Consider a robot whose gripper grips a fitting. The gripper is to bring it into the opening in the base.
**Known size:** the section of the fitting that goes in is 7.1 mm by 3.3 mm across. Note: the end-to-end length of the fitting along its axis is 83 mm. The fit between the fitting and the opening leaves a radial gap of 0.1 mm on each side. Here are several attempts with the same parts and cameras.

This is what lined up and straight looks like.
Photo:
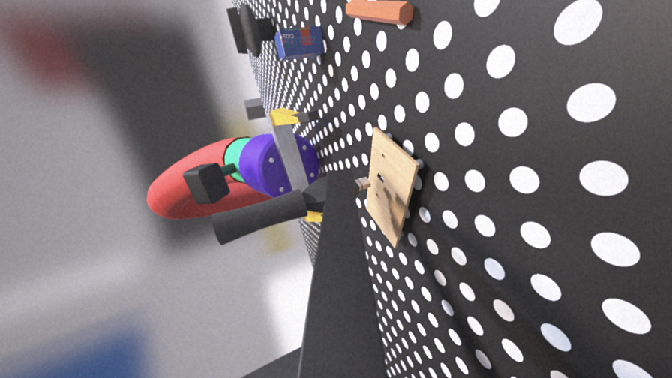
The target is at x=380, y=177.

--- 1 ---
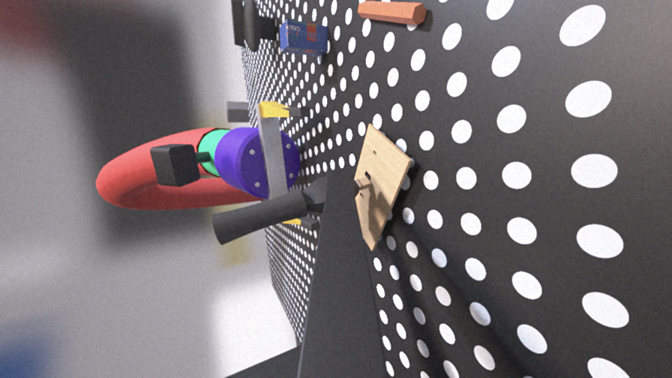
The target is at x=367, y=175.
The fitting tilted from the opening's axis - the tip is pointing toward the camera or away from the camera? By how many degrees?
toward, 7 deg
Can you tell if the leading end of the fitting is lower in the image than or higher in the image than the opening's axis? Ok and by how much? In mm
lower, 3 mm
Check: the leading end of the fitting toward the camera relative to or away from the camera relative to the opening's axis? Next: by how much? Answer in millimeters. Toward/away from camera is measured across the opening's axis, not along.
toward, 1 mm
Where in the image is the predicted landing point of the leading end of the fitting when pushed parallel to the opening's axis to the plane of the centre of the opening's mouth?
x=369, y=181
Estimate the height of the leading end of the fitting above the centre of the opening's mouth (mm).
1 mm

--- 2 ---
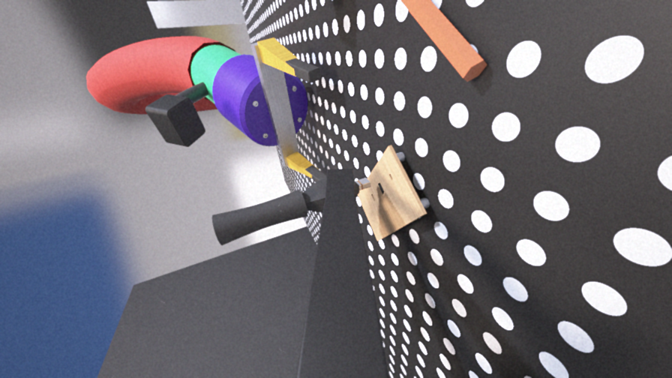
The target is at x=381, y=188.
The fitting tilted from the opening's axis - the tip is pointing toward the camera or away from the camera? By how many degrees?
0 deg
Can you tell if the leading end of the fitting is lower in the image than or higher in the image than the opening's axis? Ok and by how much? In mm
higher, 6 mm
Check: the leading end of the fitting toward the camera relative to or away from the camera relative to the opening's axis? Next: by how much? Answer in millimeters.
away, 1 mm
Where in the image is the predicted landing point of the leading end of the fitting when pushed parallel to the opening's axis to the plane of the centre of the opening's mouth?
x=377, y=179
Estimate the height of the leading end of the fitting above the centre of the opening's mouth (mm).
6 mm

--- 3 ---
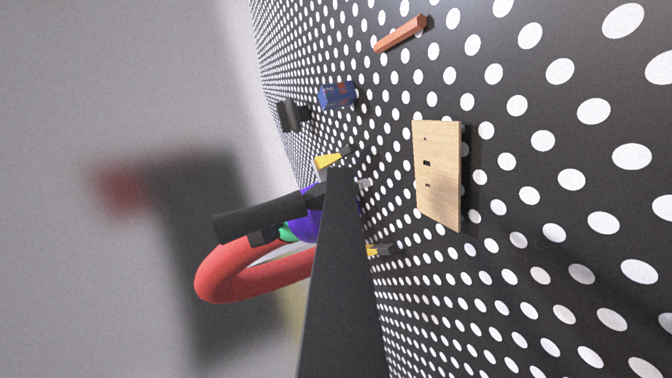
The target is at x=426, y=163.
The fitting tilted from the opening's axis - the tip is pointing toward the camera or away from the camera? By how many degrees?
0 deg
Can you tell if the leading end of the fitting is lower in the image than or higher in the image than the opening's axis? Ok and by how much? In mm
0 mm
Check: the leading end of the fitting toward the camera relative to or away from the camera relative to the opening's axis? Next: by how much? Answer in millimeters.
0 mm
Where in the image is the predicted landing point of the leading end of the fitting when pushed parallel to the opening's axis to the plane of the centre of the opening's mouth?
x=426, y=163
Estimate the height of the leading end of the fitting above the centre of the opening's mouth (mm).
44 mm
